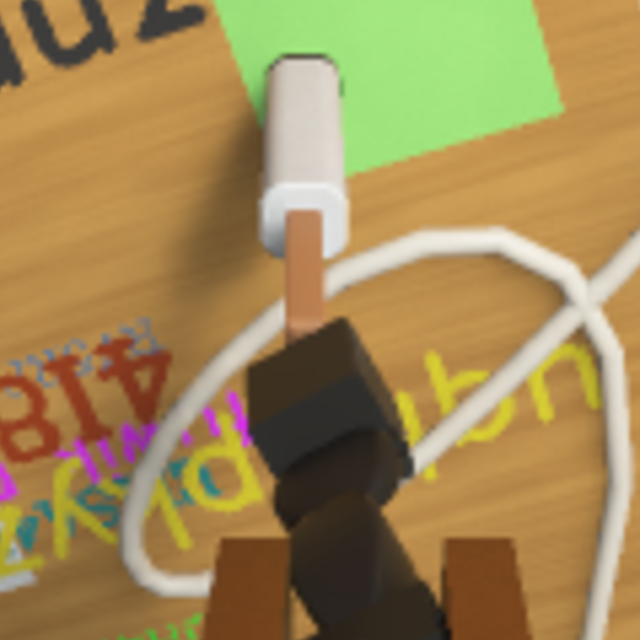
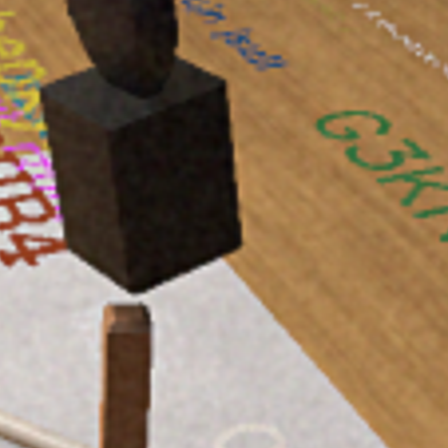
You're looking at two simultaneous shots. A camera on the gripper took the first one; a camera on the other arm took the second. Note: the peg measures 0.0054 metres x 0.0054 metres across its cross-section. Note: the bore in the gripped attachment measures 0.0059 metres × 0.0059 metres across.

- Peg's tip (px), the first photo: (305, 342)
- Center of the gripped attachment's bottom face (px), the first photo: (321, 388)
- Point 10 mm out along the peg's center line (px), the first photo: (305, 380)
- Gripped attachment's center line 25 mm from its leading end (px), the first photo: (335, 469)
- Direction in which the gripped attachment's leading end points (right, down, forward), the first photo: [-0.09, -0.48, 0.88]
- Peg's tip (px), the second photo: (127, 311)
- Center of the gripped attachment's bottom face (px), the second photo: (153, 248)
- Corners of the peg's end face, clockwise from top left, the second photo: (107, 301), (144, 300), (148, 321), (110, 323)
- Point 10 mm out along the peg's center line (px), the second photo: (130, 237)
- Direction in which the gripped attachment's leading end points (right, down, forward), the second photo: [0.14, 0.83, 0.55]
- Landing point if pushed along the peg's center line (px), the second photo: (151, 301)
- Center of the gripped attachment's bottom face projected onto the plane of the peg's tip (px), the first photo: (320, 361)
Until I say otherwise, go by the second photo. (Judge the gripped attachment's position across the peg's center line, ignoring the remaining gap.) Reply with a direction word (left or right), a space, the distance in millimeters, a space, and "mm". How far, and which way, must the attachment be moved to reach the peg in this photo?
left 2.6 mm
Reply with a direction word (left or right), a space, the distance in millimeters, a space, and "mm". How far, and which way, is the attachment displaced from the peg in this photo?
right 2.6 mm
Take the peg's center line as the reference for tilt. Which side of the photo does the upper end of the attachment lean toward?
The left.
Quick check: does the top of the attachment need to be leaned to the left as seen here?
No.
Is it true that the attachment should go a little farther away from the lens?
No
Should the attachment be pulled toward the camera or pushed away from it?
pulled
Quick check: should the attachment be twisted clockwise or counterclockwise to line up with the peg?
clockwise
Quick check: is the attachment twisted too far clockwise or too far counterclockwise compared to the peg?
counterclockwise
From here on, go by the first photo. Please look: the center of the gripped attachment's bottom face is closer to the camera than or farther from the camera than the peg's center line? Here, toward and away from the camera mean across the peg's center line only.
Farther
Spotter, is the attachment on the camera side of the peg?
No
